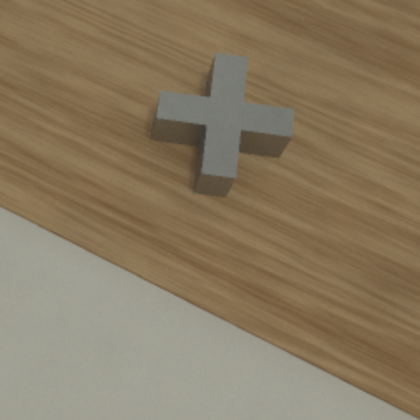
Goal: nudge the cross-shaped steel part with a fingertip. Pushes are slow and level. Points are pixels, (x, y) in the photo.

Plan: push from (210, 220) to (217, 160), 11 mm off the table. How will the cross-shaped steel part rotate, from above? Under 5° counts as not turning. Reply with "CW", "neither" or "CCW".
neither

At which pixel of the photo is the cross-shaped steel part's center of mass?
(220, 124)

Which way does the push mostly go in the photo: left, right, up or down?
up
